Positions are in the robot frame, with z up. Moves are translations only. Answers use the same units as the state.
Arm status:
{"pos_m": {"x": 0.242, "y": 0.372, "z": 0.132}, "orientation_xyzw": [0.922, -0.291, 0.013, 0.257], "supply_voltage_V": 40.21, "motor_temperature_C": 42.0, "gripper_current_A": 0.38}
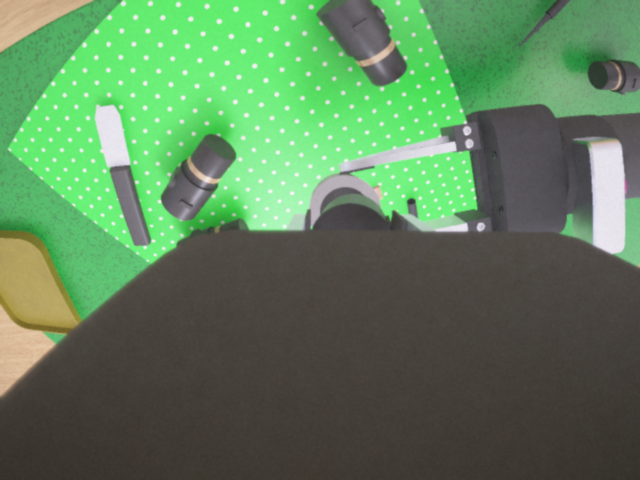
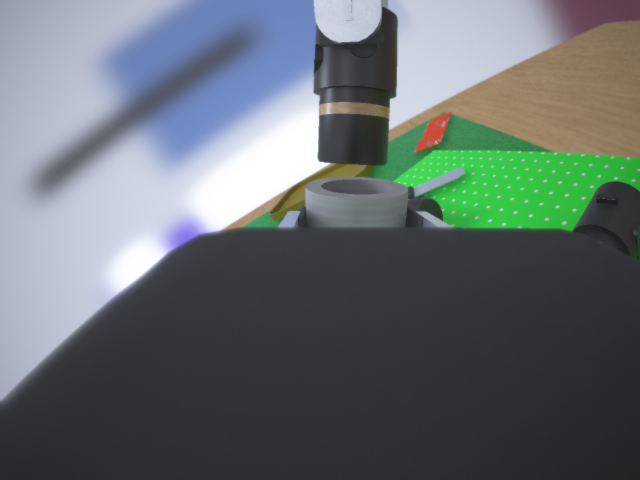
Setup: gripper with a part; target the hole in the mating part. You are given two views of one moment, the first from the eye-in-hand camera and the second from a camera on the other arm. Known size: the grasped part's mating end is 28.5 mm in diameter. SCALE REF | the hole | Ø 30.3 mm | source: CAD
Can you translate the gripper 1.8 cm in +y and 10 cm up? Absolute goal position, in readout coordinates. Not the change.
{"x": 0.242, "y": 0.390, "z": 0.232}
